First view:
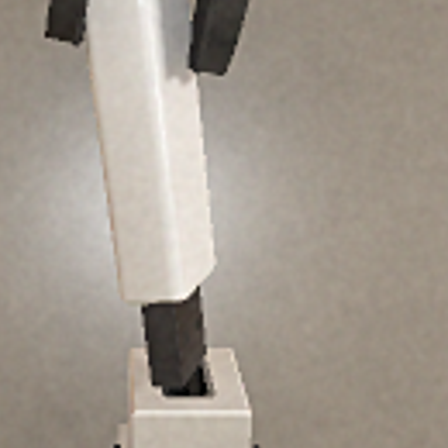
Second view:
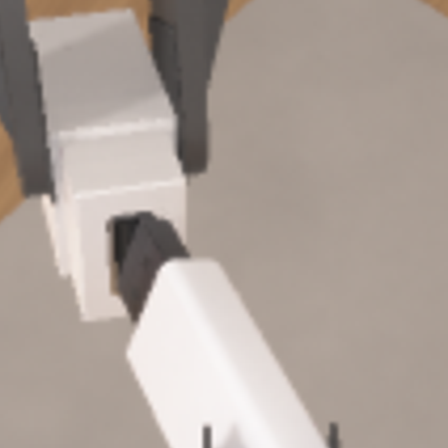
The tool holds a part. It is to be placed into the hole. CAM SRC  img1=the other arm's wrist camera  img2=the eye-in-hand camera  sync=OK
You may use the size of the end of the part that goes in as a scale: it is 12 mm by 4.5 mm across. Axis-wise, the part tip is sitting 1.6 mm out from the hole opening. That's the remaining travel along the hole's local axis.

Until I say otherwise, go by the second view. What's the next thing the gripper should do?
Tilt the part's tail end 7° left and 4° to the near side, pivoting on its tip. Twist it 20° counterclockwise, as seen from its tail end. Move the part 1.2 mm left and 1.3 mm to the far side. Then guide it straight in.
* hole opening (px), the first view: (186, 377)
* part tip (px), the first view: (180, 370)
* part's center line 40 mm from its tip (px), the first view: (143, 62)
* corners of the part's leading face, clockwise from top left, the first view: (176, 355), (207, 355), (184, 387), (150, 387)
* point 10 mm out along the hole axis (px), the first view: (188, 307)
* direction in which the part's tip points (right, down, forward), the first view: [0.14, 0.93, 0.34]
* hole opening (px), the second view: (133, 254)
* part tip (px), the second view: (141, 252)
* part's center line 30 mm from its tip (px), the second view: (223, 406)
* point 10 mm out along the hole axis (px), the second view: (147, 301)
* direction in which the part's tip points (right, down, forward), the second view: [-0.35, -0.67, 0.65]
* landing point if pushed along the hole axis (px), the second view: (139, 245)
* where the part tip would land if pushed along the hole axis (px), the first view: (179, 381)

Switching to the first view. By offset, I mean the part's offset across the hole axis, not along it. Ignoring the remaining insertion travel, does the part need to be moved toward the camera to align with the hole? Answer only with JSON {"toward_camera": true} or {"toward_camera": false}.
{"toward_camera": false}

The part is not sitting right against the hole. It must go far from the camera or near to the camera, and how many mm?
Far from the camera, by 1.6 mm.
